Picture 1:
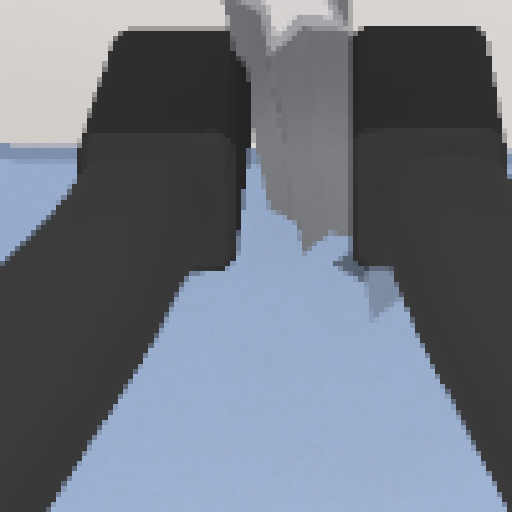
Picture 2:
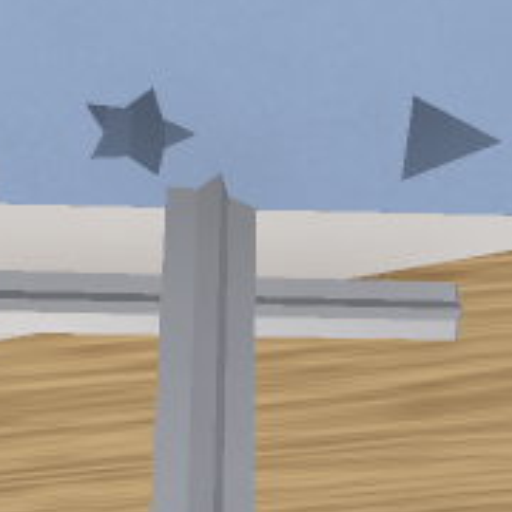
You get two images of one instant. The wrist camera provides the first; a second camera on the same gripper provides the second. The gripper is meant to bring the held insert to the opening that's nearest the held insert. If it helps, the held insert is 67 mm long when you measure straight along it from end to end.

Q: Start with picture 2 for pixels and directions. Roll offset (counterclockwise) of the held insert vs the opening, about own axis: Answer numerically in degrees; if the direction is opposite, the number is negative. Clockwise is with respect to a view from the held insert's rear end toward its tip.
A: 2

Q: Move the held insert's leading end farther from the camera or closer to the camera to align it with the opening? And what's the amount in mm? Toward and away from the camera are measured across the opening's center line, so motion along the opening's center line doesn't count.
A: 3.2 mm closer

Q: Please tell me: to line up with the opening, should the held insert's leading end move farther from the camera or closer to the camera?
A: closer

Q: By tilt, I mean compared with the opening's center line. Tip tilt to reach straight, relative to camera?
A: 2° toward the camera.
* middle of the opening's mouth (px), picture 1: (392, 264)
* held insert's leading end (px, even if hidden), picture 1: (319, 208)
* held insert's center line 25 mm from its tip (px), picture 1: (311, 143)
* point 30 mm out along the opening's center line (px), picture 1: (394, 182)
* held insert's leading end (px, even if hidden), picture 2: (207, 203)
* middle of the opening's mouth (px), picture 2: (136, 132)
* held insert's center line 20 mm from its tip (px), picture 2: (202, 378)
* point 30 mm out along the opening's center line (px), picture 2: (116, 406)
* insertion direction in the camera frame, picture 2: [0.00, -0.85, 0.53]
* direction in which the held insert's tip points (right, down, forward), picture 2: [-0.01, -0.83, 0.55]
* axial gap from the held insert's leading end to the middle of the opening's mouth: 4.6 mm
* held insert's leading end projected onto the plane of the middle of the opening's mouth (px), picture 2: (208, 166)
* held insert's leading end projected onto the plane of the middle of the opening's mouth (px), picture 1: (320, 220)

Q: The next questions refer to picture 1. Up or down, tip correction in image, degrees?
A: Down 2°
